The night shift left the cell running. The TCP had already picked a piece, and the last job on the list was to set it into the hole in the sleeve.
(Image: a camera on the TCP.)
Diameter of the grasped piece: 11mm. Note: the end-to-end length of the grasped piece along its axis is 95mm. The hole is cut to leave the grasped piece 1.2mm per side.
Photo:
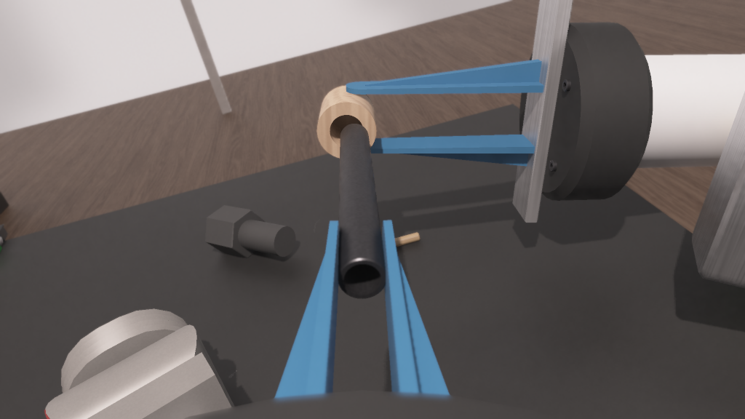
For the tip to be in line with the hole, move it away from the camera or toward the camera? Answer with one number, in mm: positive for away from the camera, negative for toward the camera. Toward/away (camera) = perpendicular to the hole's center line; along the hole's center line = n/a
0.3
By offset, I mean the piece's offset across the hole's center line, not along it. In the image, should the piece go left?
Yes
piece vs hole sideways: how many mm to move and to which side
3.1 mm, left
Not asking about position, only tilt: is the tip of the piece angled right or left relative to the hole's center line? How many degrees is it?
1° left
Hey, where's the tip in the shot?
x=354, y=137
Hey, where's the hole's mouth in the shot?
x=346, y=131
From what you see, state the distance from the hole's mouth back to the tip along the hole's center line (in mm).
7.8
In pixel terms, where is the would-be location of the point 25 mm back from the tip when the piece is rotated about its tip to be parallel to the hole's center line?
x=354, y=161
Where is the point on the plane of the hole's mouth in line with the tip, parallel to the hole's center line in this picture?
x=354, y=130
